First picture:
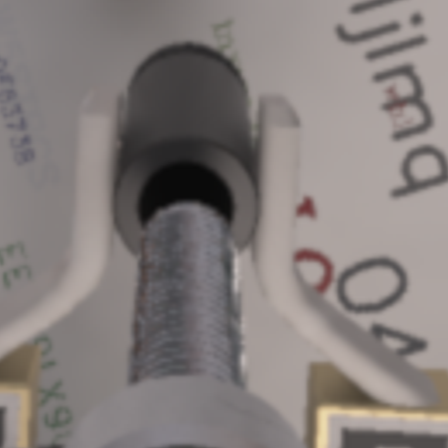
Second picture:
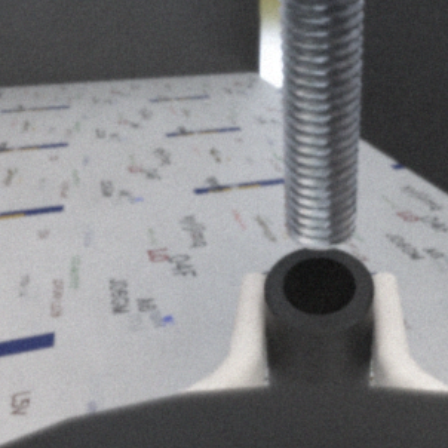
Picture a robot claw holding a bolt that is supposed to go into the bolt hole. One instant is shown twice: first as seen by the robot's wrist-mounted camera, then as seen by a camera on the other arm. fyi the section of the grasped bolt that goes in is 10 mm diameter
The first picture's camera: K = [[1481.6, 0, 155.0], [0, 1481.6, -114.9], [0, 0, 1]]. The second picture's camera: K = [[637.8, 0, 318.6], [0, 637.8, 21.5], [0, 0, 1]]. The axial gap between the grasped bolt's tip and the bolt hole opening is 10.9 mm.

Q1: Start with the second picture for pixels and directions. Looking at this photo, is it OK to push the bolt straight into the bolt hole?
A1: Yes. It's lined up and straight, so push it straight in.
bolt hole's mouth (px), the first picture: [185, 207]
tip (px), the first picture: [187, 248]
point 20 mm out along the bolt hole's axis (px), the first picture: [184, 288]
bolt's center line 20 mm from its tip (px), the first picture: [186, 343]
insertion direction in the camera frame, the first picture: [0.03, -0.17, 0.99]
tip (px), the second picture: [320, 225]
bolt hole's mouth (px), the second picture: [319, 284]
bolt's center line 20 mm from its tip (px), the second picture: [321, 100]
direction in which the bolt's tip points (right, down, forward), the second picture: [0.00, 0.91, 0.41]
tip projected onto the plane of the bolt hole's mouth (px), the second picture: [320, 284]
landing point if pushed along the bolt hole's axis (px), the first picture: [188, 207]
